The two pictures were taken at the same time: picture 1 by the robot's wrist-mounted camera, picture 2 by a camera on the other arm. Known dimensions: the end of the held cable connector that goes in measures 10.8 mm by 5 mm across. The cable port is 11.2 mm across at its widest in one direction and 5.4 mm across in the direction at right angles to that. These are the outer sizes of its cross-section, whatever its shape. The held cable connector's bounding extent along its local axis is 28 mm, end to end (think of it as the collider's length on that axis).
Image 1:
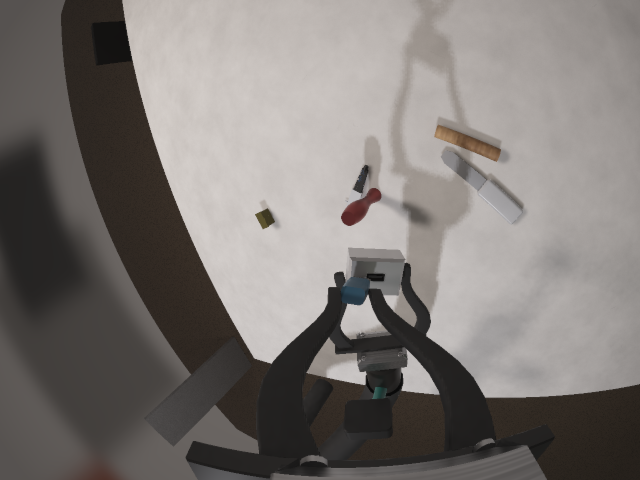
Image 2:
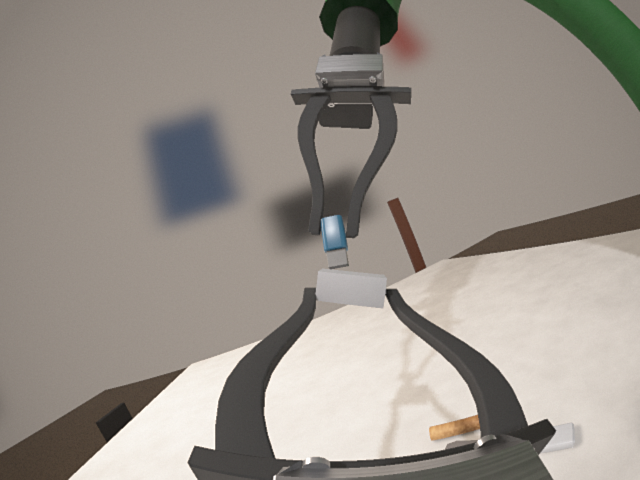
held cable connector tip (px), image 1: (361, 281)
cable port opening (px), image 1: (375, 277)
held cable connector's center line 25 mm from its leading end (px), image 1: (353, 293)
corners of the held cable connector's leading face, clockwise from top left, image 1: (353, 276), (370, 278), (369, 286), (352, 284)
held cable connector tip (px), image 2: (338, 266)
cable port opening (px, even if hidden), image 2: (354, 272)
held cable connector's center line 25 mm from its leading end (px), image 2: (332, 225)
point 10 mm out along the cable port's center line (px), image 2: (356, 254)
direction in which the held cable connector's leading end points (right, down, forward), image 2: [0.11, 0.91, -0.39]
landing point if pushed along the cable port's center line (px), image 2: (338, 270)
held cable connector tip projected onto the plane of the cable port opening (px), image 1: (360, 279)

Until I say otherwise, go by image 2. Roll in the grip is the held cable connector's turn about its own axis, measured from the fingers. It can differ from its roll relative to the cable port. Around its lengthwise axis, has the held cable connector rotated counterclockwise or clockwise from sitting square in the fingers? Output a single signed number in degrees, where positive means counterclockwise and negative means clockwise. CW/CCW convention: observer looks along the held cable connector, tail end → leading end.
-2

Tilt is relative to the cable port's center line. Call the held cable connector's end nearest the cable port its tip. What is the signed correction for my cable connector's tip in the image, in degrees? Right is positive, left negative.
-14°

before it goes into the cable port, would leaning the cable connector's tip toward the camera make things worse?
yes

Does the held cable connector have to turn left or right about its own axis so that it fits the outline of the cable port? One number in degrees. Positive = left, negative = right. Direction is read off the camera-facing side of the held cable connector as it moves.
0

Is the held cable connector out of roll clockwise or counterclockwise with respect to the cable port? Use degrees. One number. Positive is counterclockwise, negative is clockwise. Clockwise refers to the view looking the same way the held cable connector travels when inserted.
0

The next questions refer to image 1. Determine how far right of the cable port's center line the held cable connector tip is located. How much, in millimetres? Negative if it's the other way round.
-9.1

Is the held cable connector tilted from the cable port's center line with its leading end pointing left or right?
right
